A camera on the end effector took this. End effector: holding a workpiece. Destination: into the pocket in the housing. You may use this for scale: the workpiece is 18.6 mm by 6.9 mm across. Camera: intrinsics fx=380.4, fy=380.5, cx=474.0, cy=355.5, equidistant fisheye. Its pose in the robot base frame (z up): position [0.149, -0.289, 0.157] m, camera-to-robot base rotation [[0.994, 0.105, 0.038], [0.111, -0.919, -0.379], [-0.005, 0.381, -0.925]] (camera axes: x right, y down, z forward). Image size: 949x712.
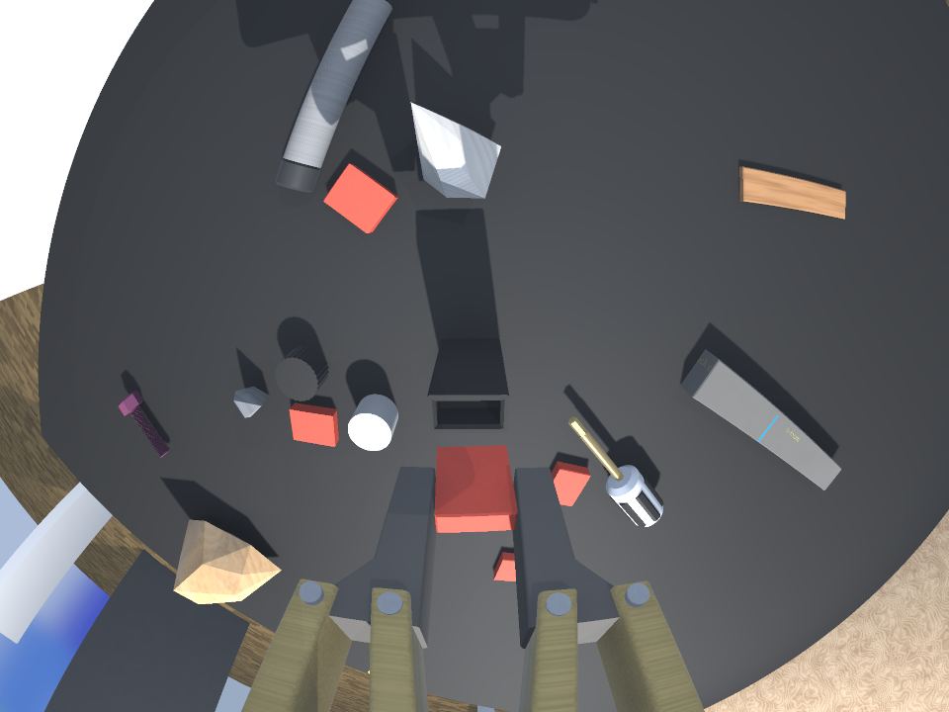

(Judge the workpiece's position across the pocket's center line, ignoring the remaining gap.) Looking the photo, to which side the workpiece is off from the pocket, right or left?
Right
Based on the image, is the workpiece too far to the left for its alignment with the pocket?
No
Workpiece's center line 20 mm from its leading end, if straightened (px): x=470, y=505
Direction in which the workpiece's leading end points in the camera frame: [-0.05, -0.46, 0.88]
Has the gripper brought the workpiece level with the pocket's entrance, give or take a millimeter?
No
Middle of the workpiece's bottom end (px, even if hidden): x=471, y=454
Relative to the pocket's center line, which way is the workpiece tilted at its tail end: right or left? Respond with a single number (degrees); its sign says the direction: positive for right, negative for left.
3.3
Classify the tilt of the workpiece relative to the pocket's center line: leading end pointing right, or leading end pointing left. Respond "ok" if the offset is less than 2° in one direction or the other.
Left
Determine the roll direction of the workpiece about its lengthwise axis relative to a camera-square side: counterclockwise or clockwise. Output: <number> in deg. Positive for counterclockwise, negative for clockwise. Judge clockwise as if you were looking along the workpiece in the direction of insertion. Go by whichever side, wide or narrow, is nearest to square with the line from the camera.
-2.8
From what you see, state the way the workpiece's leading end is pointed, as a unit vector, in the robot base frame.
[-0.06, 0.09, -0.99]
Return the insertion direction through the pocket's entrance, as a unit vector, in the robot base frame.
[0.00, 0.00, -1.00]
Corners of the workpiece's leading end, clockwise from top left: x=438, y=447, x=504, y=445, x=503, y=461, x=440, y=462
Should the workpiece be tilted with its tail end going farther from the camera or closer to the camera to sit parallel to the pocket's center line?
Closer
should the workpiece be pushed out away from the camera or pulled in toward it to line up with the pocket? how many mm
pulled in toward the camera, 0.6 mm
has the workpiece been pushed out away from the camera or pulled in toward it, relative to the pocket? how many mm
pushed out away from the camera, 0.6 mm
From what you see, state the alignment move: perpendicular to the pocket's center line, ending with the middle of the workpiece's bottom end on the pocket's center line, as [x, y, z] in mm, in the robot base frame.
[-1.4, 0.5, 0.0]
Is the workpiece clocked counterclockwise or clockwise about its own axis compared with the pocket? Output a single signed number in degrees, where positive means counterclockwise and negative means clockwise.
-0.8
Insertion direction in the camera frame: [0.00, -0.38, 0.92]
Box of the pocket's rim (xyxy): [435, 402, 500, 426]
